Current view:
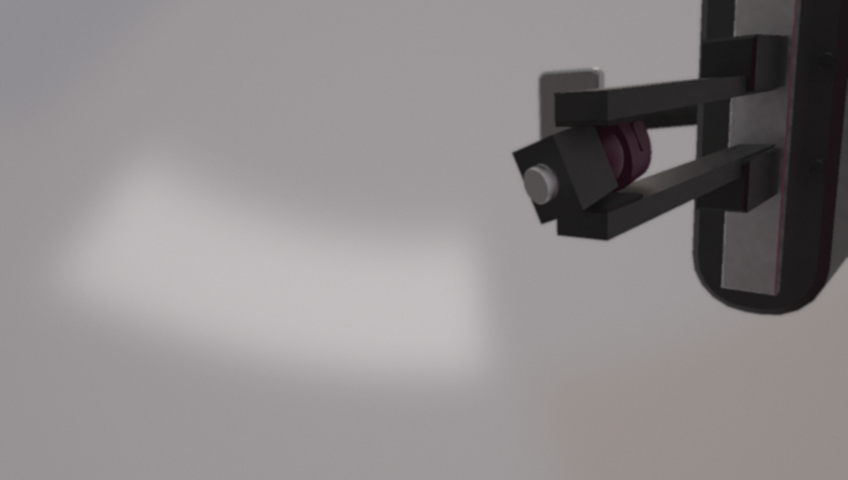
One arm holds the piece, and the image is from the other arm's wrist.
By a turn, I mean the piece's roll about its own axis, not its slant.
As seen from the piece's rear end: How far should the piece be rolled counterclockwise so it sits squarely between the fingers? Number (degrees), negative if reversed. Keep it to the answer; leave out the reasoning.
21
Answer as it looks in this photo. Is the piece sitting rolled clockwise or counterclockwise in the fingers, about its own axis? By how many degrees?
21° counterclockwise
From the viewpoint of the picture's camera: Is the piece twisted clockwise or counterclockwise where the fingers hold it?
counterclockwise
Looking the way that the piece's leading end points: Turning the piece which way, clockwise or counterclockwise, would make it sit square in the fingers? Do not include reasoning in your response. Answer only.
counterclockwise
